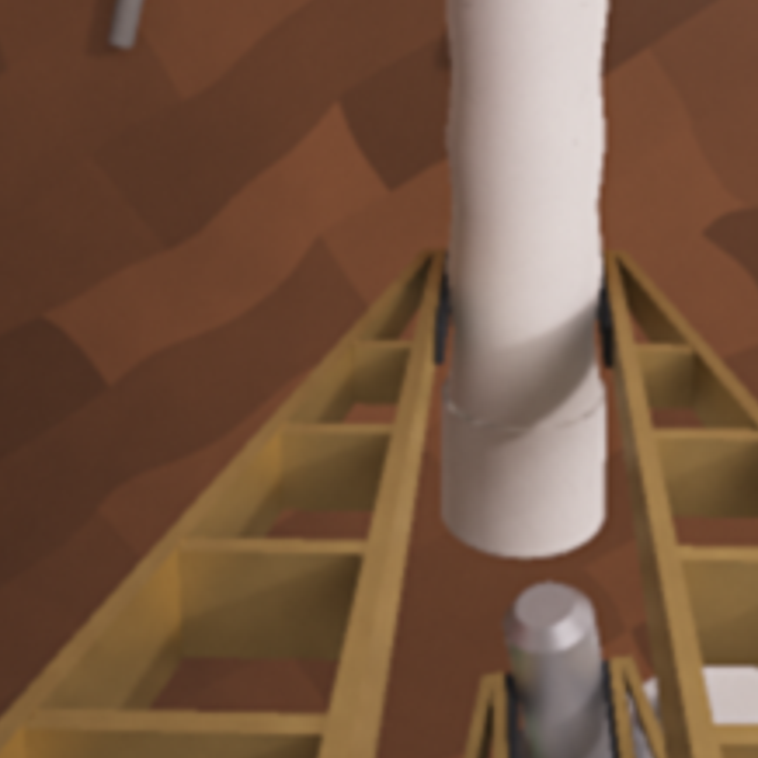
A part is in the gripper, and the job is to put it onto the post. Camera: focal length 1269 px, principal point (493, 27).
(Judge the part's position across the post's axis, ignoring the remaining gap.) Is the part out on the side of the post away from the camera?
No
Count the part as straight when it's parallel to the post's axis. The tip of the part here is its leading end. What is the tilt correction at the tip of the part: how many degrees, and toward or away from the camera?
6° away from the camera
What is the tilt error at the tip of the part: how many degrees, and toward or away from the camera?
6° toward the camera
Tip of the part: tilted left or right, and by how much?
Left by 10°
